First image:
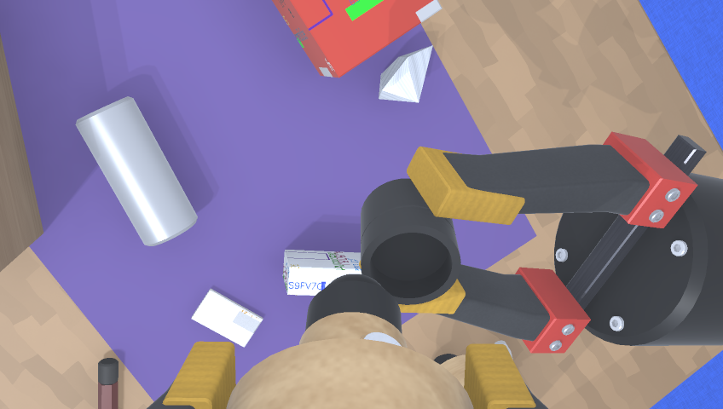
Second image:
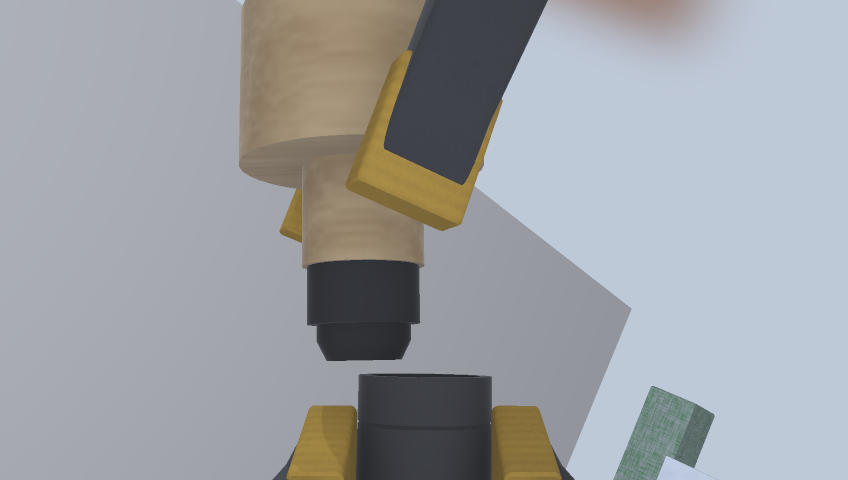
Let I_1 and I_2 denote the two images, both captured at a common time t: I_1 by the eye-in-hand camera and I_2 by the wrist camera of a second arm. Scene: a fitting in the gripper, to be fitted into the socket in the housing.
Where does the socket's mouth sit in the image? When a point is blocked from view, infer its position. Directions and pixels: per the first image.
[410, 266]
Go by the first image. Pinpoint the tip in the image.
[354, 296]
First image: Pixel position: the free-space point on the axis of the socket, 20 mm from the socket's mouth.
[416, 318]
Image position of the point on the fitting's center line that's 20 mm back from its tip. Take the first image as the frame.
[352, 353]
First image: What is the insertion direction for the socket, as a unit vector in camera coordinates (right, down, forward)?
[-0.01, -0.53, 0.85]
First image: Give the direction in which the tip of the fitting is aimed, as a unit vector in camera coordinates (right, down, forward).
[0.01, -0.56, 0.83]
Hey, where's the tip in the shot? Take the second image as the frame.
[364, 360]
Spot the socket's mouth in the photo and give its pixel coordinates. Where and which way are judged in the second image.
[425, 375]
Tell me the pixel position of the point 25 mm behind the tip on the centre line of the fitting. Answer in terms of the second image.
[363, 241]
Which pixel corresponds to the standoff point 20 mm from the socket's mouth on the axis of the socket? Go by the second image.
[426, 273]
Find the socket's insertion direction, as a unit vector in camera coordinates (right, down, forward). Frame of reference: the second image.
[-0.02, 0.99, -0.14]
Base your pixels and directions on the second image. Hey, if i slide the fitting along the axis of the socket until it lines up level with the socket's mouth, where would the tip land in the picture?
[363, 372]
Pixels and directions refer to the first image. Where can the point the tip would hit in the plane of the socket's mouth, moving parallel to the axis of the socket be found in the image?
[354, 290]
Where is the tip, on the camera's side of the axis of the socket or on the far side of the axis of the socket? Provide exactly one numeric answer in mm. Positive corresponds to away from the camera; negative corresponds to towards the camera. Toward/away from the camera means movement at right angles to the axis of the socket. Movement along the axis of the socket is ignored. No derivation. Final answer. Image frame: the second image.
11.0
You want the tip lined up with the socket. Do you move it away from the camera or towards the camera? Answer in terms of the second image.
Towards
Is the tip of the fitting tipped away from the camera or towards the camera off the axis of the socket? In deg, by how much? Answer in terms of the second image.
1° towards
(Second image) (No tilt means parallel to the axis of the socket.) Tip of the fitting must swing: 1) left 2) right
1
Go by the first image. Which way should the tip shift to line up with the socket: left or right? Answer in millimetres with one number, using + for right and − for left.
14.9
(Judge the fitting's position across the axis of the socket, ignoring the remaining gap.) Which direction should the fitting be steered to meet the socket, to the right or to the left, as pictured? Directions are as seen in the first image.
It should be steered to the right.
